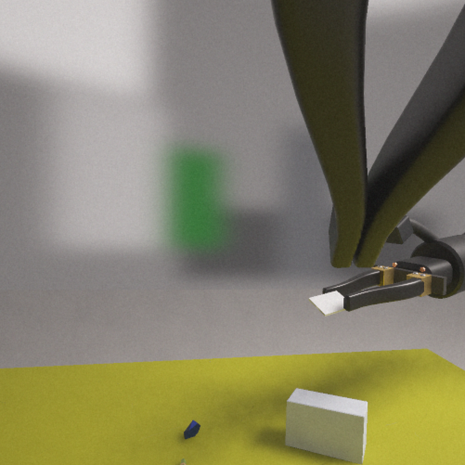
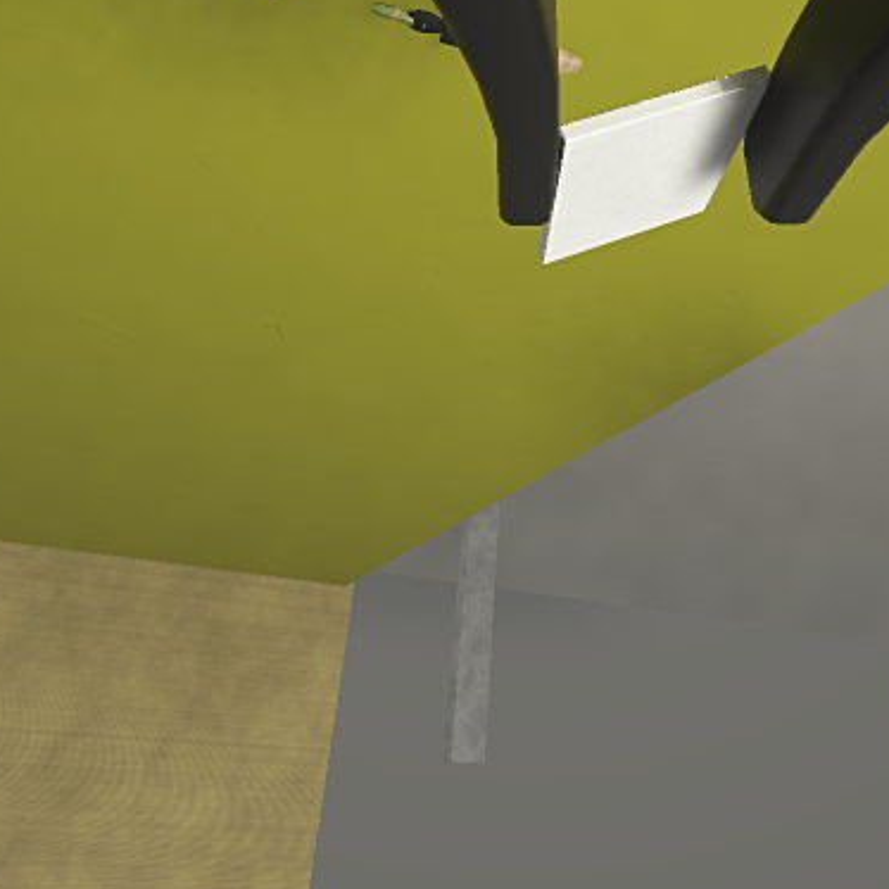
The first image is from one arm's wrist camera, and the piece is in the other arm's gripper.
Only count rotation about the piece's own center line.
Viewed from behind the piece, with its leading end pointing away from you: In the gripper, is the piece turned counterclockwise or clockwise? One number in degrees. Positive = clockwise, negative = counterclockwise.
-20
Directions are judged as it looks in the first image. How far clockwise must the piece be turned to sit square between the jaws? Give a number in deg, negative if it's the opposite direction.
-20
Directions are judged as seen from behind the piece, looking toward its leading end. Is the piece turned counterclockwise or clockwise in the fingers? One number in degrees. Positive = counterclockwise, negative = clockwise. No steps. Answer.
20
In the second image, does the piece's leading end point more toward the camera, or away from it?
away
